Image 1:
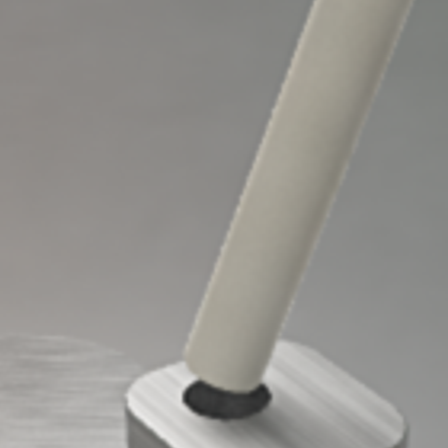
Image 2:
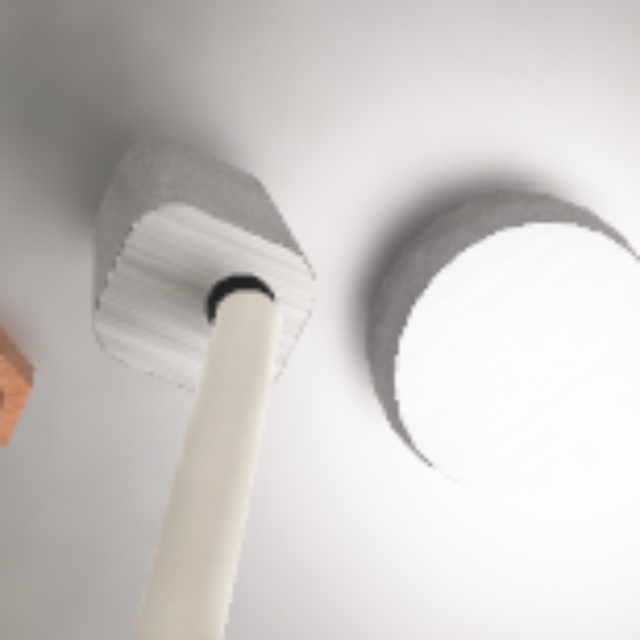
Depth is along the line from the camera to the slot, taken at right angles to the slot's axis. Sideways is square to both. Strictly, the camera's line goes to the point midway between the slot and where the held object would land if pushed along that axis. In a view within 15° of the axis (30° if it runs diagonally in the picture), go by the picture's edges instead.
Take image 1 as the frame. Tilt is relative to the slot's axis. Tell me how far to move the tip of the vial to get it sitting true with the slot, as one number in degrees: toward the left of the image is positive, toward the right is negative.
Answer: -20°
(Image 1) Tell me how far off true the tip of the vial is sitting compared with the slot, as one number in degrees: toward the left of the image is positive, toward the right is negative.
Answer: 20°
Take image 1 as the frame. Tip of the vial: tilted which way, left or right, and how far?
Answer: 20° to the left
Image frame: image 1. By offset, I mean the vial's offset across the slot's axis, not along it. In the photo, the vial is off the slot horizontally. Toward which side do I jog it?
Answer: The right side
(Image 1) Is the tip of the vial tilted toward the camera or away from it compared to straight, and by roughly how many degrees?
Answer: Toward the camera, 7°
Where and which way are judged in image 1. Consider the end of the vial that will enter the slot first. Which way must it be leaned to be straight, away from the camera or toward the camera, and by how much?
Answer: Away from the camera, 7°
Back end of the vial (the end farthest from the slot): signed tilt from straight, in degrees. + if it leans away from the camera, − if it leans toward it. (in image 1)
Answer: 7°
